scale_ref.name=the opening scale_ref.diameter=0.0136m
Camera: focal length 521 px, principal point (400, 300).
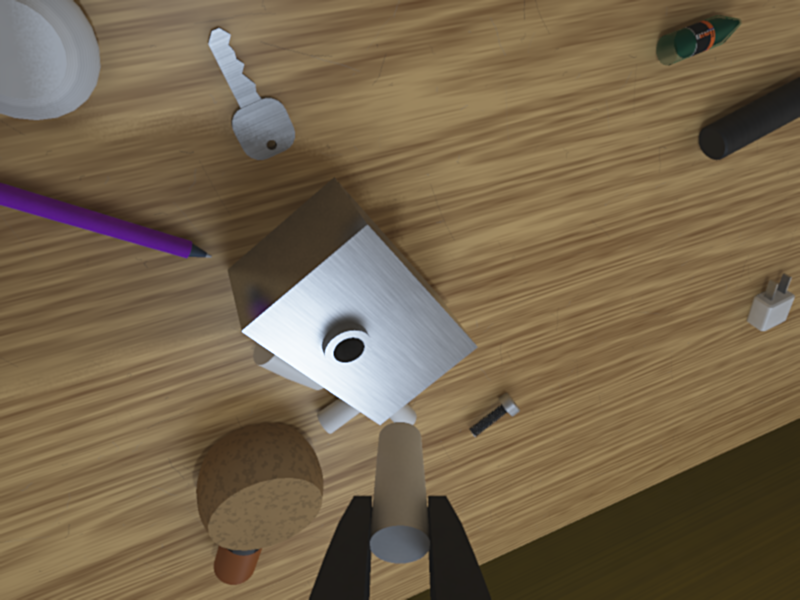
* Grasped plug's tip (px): (399, 437)
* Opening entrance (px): (349, 350)
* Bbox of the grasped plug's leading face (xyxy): [378, 421, 421, 452]
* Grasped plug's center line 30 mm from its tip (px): (399, 531)
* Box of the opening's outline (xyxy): [332, 337, 364, 363]
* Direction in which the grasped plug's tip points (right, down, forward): [0.00, -0.51, 0.86]
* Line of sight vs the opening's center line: 44 degrees
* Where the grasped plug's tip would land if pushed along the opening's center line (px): (336, 305)
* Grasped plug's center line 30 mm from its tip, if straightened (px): (445, 532)
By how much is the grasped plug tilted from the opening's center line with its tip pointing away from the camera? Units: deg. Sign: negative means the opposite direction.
13
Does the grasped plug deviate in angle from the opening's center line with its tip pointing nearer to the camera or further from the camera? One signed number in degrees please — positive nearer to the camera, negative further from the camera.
-13
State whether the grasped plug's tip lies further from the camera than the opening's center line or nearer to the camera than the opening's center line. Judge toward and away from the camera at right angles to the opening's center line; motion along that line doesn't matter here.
Nearer
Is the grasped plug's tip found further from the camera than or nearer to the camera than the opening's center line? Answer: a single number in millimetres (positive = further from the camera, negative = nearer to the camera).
-24
